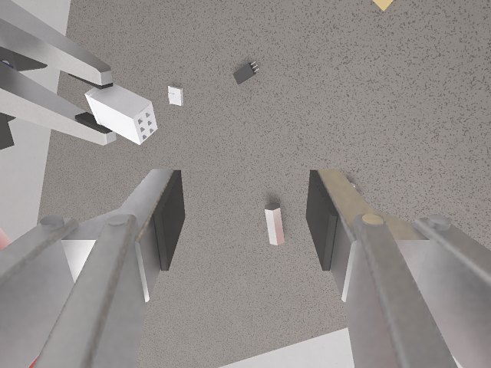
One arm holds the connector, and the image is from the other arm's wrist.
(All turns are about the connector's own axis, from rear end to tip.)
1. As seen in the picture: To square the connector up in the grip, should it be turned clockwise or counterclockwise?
Clockwise

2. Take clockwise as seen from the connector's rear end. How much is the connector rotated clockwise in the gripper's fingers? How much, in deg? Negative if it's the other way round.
+19

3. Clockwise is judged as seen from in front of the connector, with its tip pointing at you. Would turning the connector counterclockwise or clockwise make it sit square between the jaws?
Clockwise
